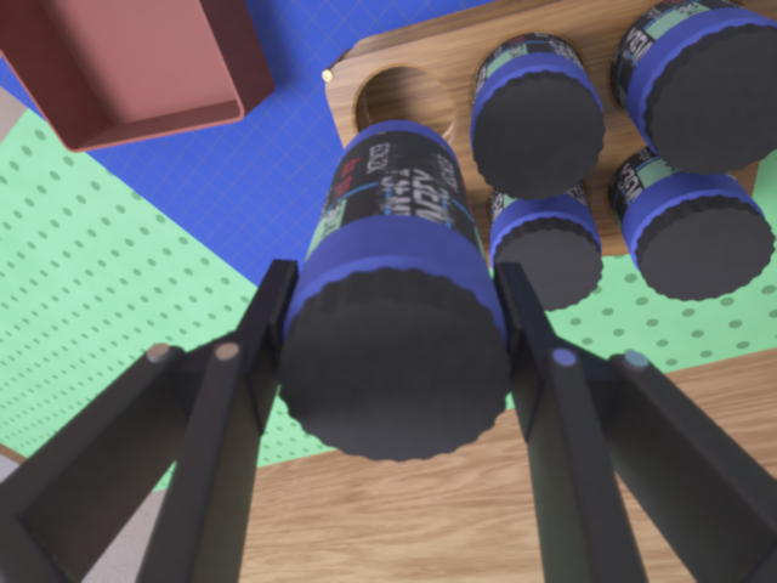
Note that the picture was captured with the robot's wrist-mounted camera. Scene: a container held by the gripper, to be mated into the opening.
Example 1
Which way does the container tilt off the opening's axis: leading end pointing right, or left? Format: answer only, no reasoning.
left
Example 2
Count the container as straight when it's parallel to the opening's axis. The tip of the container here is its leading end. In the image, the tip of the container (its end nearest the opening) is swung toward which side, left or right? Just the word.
left
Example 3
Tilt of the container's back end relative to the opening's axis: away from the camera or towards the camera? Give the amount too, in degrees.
8 degrees towards
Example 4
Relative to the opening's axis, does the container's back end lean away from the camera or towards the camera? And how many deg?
8 degrees towards
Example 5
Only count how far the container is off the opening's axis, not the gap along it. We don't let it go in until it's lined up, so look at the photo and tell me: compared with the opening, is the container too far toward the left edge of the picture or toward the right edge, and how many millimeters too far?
Toward the right edge, 9.0 mm
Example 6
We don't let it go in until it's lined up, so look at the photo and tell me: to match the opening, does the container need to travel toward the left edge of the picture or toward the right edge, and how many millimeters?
Toward the left edge, 9.0 mm
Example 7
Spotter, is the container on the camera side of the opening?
Yes
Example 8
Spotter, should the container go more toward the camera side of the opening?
No
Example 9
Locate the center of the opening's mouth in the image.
(403, 120)
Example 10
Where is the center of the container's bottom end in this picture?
(397, 182)
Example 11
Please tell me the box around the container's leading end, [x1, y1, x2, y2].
[340, 123, 455, 233]
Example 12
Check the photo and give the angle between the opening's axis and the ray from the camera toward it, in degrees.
22
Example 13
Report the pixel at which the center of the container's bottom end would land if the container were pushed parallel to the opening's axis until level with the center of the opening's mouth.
(419, 121)
